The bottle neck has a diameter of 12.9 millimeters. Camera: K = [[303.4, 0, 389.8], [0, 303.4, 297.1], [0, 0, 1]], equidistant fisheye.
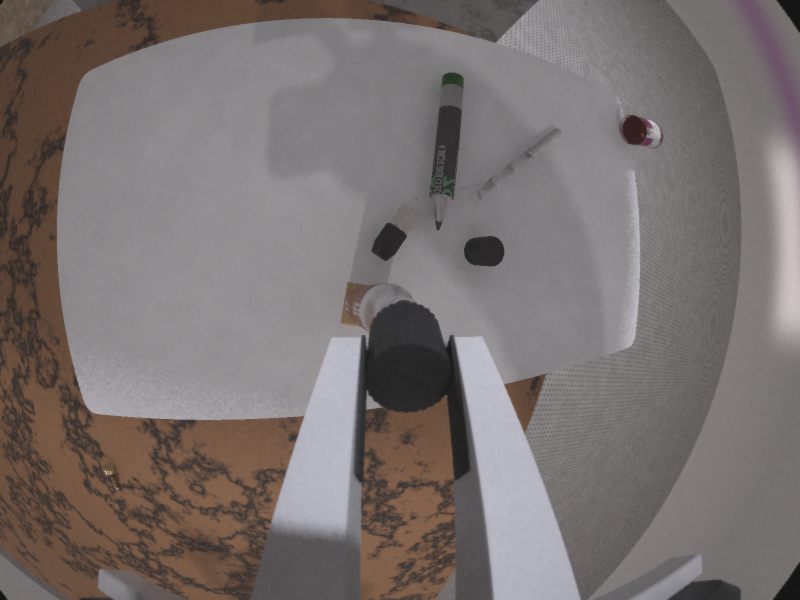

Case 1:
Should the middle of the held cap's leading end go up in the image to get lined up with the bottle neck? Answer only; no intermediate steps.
Yes
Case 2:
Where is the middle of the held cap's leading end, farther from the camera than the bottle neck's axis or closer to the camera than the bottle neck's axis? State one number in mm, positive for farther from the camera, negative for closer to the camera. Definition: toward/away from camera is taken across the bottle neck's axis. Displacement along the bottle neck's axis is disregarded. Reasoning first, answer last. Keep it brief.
Leading end at [404, 333], bottle neck at [403, 315]
Gap along the axis ≈ 19.8 mm
Pushed straight on, it lands at [387, 325]
Its miss has a component of 12.0 px closer to the camera
Scale that way ≈ 2.89 px/mm
Offset = 12.0 / 2.89 = 4.2 mm
So: -4.2
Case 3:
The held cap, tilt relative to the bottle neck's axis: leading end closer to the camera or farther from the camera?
Farther
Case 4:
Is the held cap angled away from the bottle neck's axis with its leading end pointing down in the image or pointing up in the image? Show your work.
Leading end at [404, 333]
20 mm back along its center line: [408, 380]
If it were straight, that would be at [432, 345]
The difference has a component of 41.0 px down in the image
At about 4.74 px/mm, that's 41.0 / 4.74 = 8.6 mm
Its back end leans asin(8.6 / 20) = 25° that way, so its leading end points up in the image
So: Up
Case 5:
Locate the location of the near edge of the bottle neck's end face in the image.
[386, 309]
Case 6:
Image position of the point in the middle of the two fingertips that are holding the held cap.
[406, 348]
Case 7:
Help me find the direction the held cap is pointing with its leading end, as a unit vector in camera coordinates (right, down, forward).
[0.00, -0.39, 0.92]
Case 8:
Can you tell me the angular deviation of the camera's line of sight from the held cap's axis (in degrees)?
30
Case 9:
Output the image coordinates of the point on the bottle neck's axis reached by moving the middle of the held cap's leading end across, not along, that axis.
[424, 320]
